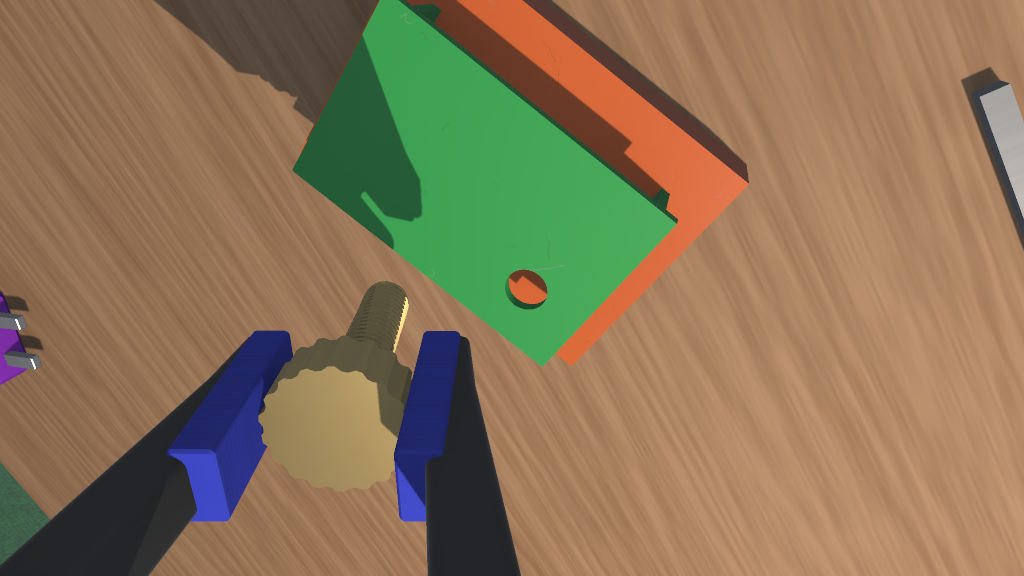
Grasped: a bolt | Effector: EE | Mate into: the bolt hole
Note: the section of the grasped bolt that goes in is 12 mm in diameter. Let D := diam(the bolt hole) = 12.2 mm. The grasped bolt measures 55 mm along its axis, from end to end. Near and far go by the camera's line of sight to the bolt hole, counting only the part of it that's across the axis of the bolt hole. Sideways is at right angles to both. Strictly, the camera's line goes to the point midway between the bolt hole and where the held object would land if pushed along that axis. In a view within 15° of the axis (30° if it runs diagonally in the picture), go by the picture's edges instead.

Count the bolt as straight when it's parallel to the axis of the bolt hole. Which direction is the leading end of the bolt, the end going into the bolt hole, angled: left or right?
left
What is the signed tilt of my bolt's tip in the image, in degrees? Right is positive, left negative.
-13°
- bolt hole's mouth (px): (526, 289)
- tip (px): (387, 300)
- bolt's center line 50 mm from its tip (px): (343, 414)
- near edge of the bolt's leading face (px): (398, 284)
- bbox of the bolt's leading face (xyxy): [365, 280, 408, 319]
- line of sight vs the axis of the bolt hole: 29°
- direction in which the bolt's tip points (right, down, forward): [0.00, -0.42, 0.91]
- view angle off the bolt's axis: 28°
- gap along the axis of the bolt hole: 19.5 mm
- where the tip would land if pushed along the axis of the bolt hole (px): (416, 272)
